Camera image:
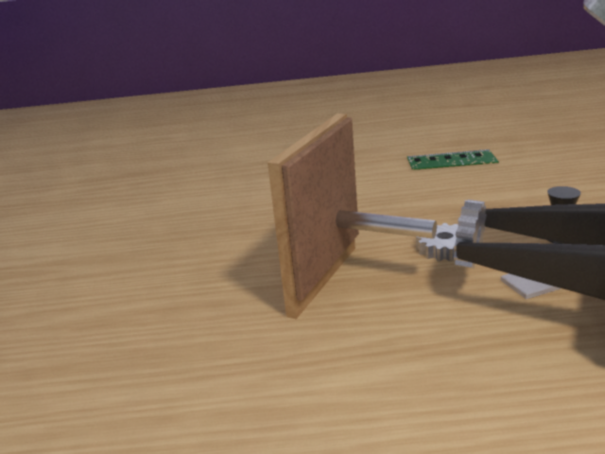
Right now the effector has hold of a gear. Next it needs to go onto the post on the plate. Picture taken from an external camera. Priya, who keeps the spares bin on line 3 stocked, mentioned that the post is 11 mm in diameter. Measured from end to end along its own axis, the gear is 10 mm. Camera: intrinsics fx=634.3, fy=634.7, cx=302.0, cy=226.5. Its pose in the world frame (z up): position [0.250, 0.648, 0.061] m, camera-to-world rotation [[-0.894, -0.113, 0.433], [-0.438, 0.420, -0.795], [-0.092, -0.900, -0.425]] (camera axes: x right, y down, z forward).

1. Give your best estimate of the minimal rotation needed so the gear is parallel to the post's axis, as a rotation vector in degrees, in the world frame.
[0, 3, 0]
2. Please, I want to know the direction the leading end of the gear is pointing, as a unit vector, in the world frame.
[1.00, 0.00, 0.05]
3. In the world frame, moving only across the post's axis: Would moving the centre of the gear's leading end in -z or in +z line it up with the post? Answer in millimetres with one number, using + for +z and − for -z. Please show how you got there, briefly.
Move down in the image ≈ 0.2 mm, along [0.00, 0.45, -0.89]
Move away from the camera ≈ 0.1 mm, along [0.00, -0.89, -0.45]
z: 0.2 × -0.89 + 0.1 × -0.45 = -0.2 mm
Answer: -0.2
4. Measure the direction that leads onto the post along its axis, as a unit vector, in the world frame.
[1.00, 0.00, 0.00]
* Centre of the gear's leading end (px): [462, 232]
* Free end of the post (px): [434, 229]
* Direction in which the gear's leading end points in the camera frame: [-0.90, -0.15, 0.41]
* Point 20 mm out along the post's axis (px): [468, 233]
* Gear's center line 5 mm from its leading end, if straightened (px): [470, 233]
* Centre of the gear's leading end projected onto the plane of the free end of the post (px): [434, 229]
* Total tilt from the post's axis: 3°
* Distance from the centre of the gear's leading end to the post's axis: 0.2 mm
